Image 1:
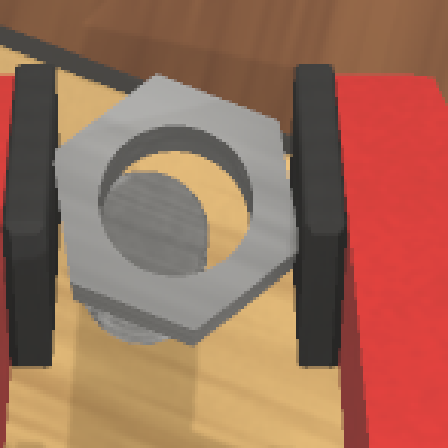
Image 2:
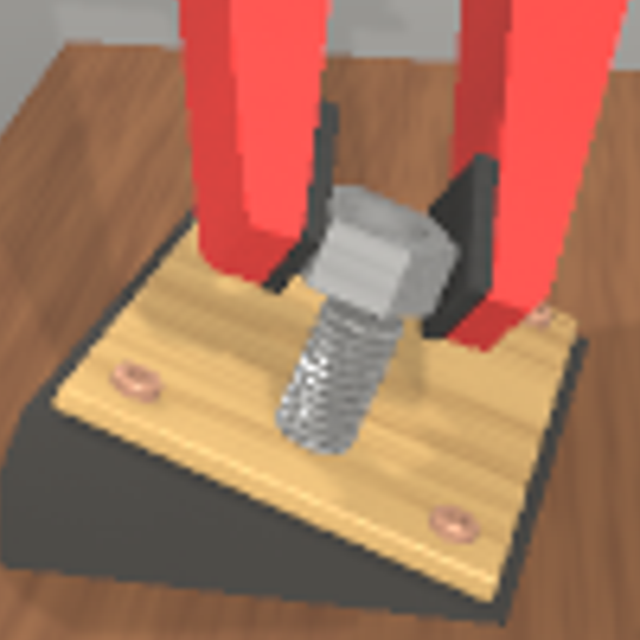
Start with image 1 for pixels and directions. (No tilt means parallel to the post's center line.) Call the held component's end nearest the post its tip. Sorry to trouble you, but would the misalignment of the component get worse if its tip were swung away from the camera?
Yes
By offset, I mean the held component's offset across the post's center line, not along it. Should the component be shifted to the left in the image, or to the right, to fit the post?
It should be shifted to the left.
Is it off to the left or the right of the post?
right
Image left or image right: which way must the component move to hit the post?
Image left
